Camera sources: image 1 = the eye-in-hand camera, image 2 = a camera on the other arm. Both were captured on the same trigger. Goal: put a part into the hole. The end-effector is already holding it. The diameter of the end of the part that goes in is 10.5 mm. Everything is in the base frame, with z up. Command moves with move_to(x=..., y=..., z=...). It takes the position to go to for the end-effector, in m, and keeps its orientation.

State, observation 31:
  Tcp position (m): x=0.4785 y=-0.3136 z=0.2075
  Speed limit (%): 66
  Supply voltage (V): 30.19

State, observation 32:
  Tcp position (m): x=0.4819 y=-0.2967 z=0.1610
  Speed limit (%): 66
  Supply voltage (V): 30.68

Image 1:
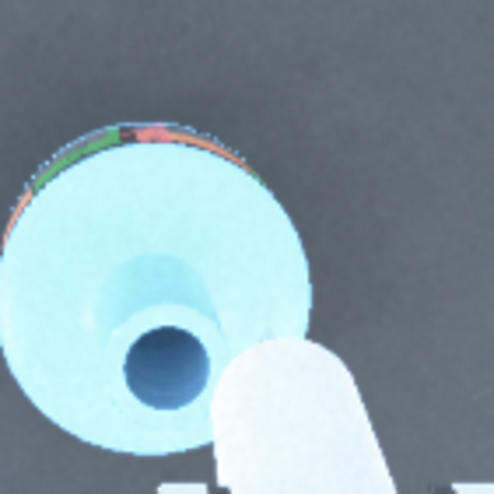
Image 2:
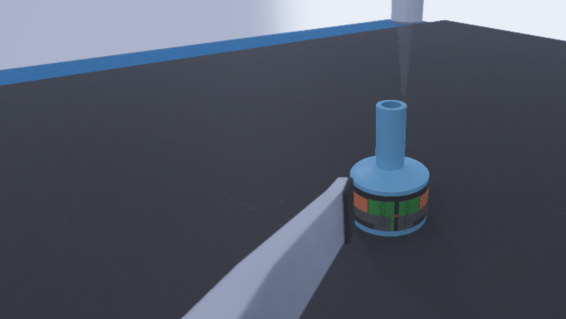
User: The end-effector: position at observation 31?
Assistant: x=0.4785 y=-0.3136 z=0.2075
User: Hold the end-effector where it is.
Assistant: move_to(x=0.4819, y=-0.2967, z=0.1610)
